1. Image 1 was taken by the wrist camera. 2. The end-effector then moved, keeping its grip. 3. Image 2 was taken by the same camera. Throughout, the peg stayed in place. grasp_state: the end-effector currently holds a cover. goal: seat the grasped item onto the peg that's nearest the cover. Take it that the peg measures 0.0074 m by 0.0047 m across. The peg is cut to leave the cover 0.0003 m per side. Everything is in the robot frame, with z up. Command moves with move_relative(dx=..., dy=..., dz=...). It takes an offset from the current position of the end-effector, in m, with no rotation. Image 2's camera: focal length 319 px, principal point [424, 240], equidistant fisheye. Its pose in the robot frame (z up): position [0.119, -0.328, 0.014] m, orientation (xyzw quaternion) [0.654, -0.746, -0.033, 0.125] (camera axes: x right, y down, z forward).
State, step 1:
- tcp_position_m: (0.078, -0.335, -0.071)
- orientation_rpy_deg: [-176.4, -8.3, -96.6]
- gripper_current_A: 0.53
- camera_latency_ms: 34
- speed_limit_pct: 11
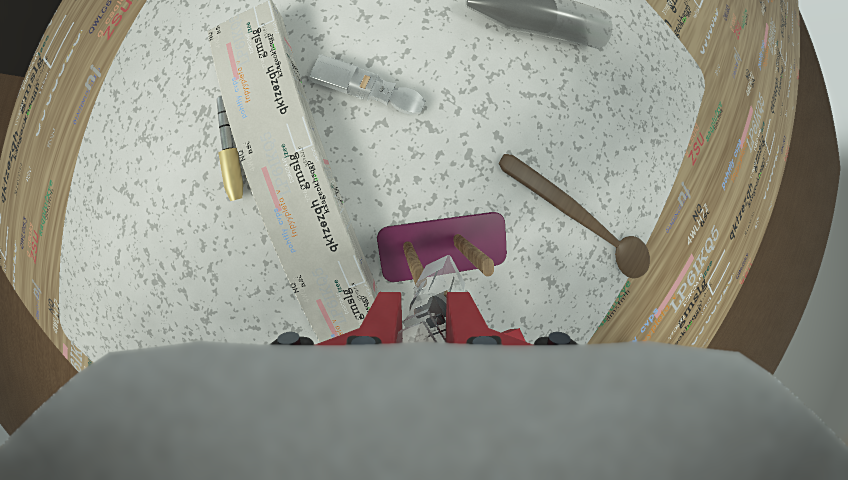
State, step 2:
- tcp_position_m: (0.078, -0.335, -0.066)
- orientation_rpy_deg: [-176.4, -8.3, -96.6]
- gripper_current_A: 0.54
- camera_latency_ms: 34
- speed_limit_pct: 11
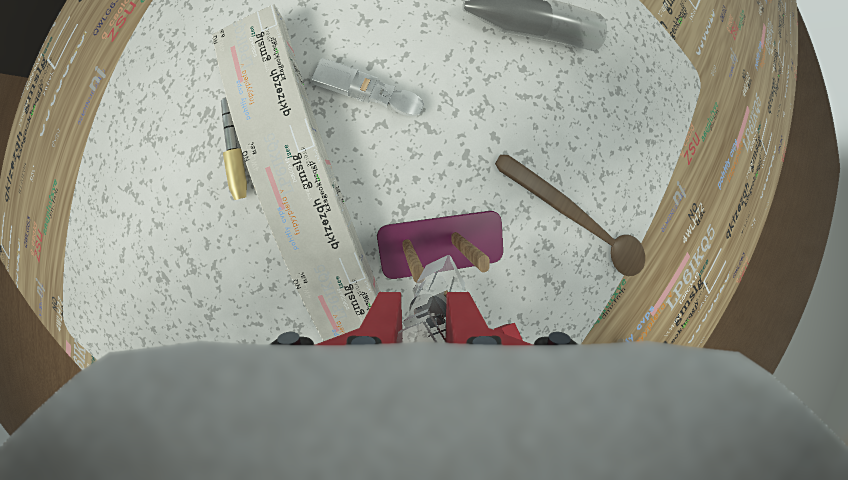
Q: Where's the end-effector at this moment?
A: (0.078, -0.335, -0.066)
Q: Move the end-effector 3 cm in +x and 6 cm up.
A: move_relative(dx=0.030, dy=0.000, dz=0.060)
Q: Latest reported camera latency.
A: 34 ms
